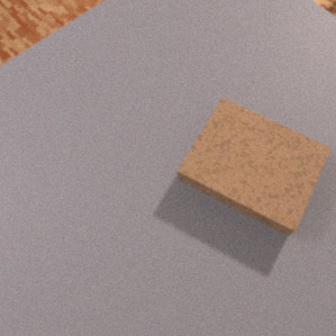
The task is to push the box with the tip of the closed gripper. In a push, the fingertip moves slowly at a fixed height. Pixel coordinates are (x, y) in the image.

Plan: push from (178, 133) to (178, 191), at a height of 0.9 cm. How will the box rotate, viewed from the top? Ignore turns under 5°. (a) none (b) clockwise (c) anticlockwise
c

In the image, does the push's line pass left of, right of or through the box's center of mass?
Left of it

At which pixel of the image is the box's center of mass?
(253, 164)

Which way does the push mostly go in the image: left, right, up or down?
down
